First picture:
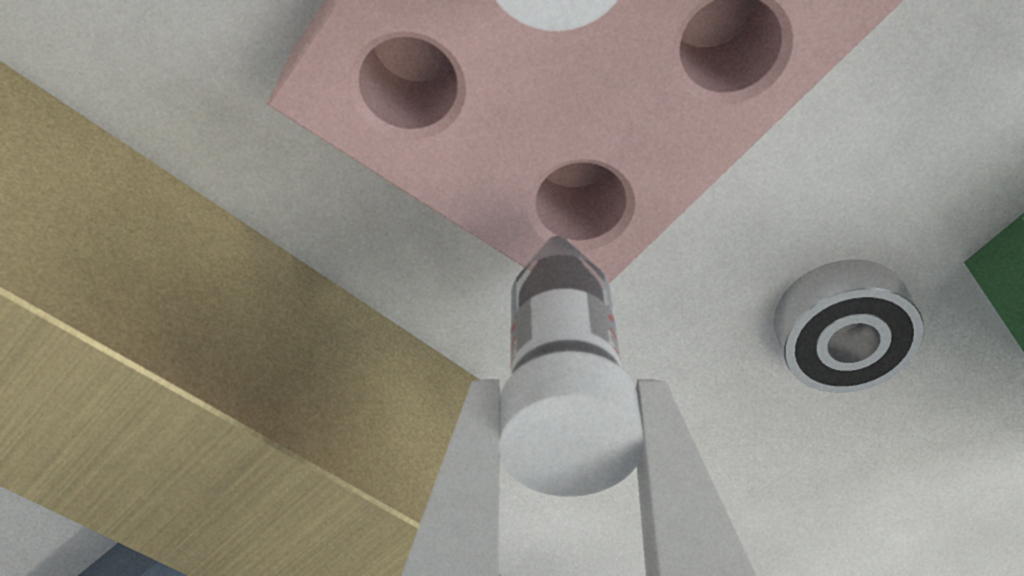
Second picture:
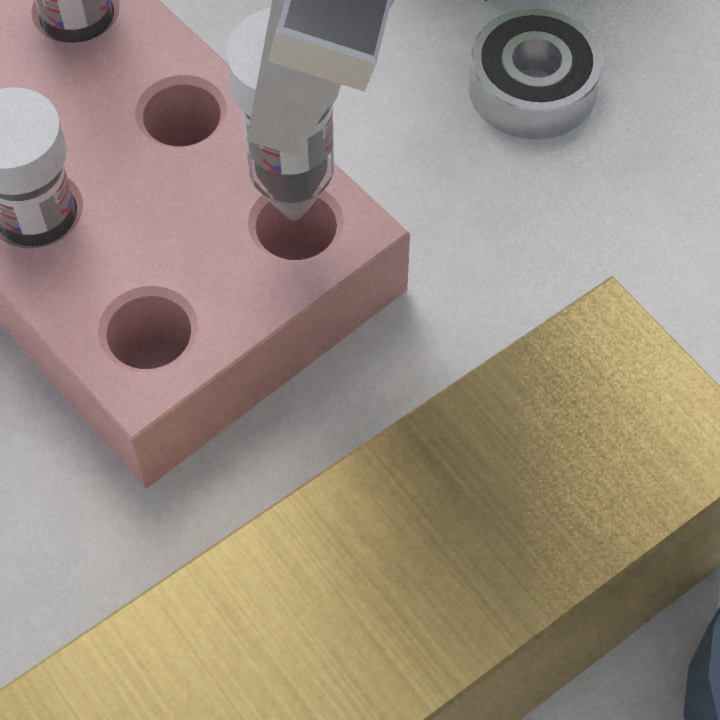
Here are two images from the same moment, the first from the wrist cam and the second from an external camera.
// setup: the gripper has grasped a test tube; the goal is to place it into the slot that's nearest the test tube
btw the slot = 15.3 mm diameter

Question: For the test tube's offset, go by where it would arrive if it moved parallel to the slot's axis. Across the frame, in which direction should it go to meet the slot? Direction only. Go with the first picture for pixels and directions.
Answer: right

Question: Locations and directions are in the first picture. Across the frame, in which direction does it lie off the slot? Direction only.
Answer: left

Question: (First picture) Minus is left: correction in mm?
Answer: 4.5 mm
